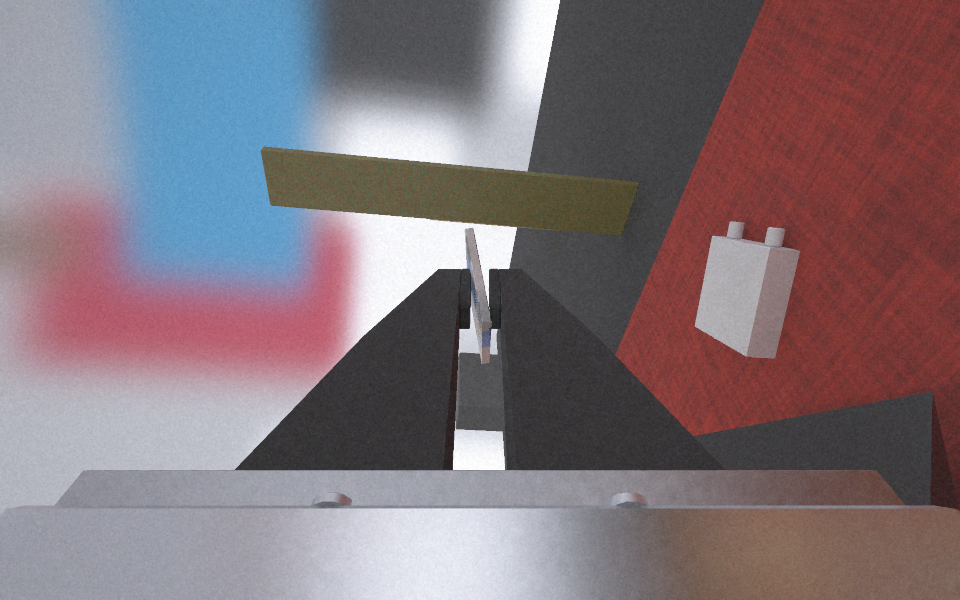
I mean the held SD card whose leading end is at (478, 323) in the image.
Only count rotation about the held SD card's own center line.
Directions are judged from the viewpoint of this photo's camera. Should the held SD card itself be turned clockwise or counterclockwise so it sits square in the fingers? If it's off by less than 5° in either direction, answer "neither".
Clockwise

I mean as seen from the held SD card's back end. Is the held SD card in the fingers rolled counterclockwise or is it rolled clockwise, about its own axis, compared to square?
Counterclockwise
